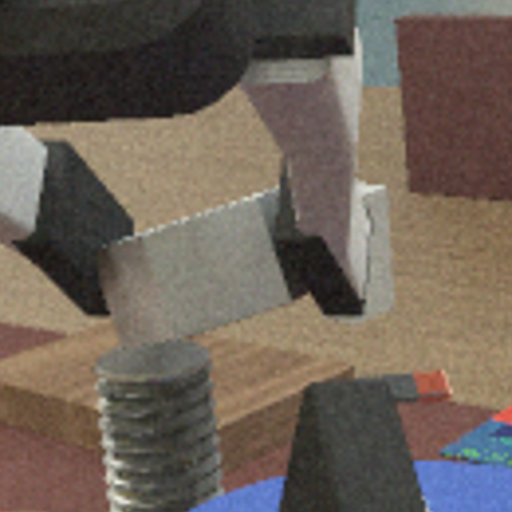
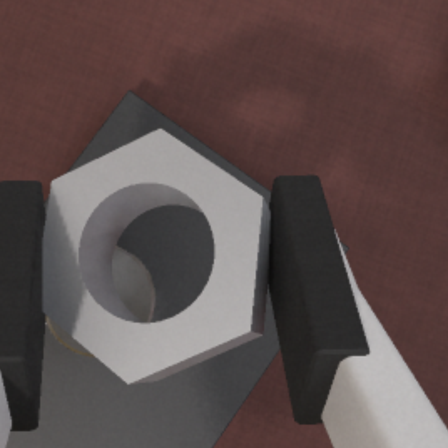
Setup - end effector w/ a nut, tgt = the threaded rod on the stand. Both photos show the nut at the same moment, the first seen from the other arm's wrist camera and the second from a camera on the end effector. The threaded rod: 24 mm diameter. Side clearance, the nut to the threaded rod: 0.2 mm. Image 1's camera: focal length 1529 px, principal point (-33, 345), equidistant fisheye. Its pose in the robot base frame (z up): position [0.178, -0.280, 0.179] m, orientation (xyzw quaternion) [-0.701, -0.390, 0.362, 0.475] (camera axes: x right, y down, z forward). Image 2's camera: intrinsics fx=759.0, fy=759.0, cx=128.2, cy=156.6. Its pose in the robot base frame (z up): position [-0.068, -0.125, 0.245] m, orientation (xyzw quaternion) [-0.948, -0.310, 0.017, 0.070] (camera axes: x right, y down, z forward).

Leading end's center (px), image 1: (229, 314)
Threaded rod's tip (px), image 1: (152, 356)
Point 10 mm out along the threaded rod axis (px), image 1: (146, 307)
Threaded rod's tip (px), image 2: (98, 299)
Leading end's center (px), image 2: (170, 265)
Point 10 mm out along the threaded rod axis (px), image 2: (97, 302)
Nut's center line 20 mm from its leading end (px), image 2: (145, 251)
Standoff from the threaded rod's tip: 6.5 mm
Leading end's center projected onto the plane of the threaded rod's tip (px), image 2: (168, 265)
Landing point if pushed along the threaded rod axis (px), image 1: (232, 346)

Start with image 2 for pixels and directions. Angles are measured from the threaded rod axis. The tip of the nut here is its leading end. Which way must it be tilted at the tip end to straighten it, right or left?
left

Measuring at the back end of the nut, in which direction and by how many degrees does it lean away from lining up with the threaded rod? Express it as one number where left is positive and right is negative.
+16°

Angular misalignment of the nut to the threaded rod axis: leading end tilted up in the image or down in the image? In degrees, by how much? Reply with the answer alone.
Down, 7°

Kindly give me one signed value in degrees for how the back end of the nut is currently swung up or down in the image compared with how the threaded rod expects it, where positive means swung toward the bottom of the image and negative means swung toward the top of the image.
-7°

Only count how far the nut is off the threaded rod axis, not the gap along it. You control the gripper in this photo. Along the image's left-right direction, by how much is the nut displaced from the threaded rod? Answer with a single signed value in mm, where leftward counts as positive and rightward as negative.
-14.4 mm

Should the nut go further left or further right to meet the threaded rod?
left

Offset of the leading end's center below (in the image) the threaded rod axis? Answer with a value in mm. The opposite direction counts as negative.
-7.0
